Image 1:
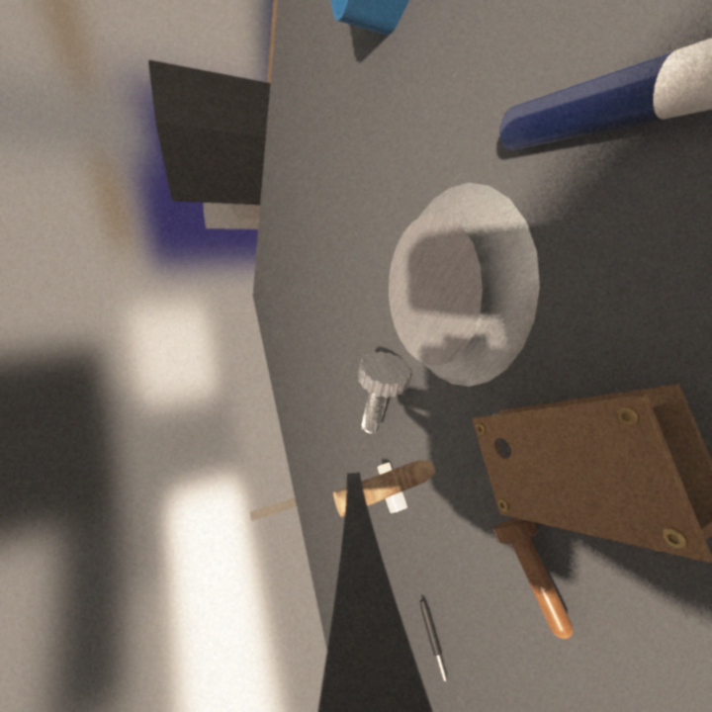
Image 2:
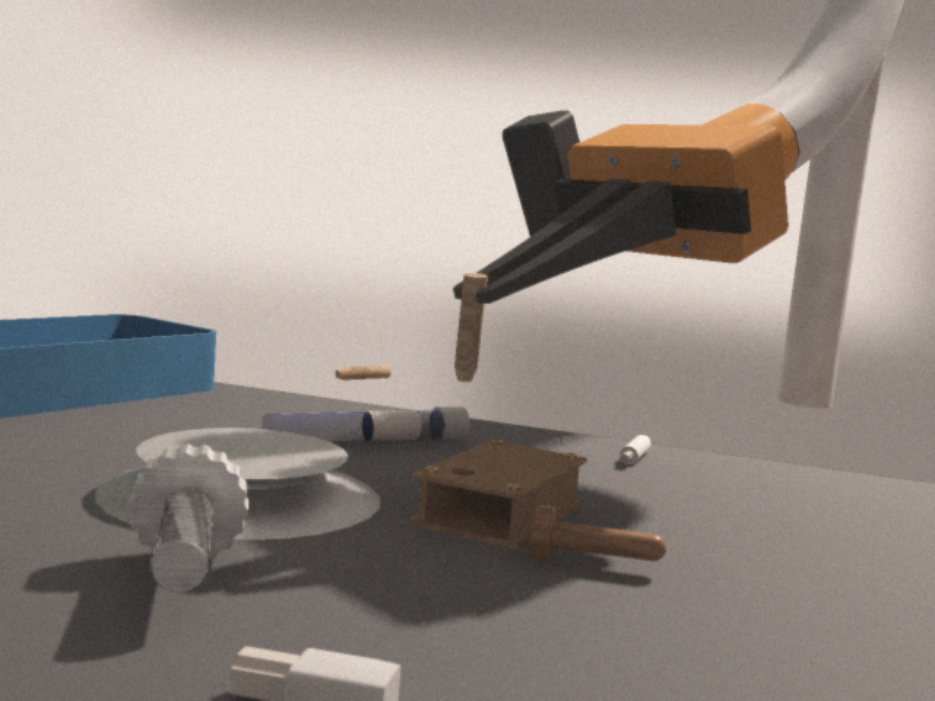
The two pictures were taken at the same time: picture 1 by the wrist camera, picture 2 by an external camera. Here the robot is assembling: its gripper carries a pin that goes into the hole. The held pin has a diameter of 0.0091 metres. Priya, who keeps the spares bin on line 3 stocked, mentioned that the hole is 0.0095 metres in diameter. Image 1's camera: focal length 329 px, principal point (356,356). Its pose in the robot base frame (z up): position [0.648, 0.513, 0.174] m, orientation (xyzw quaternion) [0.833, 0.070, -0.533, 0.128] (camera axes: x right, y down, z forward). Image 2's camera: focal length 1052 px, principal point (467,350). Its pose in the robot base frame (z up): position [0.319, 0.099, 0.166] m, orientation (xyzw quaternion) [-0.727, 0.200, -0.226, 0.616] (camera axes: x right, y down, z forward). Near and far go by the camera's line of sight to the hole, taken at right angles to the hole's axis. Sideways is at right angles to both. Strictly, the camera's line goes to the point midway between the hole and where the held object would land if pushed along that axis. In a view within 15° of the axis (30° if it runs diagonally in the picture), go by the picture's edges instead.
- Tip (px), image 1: (431,467)
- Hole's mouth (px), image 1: (502,448)
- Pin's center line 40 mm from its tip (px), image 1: (341,502)
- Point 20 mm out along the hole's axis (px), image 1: (468,459)
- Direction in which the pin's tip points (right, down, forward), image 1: [0.92, -0.22, 0.33]
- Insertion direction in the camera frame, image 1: [0.91, -0.14, 0.40]
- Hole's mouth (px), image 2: (463,472)
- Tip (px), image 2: (464,380)
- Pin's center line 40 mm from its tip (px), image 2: (475,279)
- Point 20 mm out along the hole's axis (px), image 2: (467,422)
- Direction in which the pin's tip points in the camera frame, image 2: [-0.10, 0.96, 0.24]
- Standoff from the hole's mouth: 37.3 mm
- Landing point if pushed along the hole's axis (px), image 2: (456,472)
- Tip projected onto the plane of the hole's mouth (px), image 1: (496,445)
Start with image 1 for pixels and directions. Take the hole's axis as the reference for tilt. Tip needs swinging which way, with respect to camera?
Away from the camera.
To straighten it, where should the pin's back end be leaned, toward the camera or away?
It should be leaned toward the camera.
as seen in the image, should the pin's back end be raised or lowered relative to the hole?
it should be raised.
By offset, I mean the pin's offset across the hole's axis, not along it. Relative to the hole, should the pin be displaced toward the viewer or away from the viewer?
Toward the viewer
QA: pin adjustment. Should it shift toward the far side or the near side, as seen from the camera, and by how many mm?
Near side, 2.6 mm
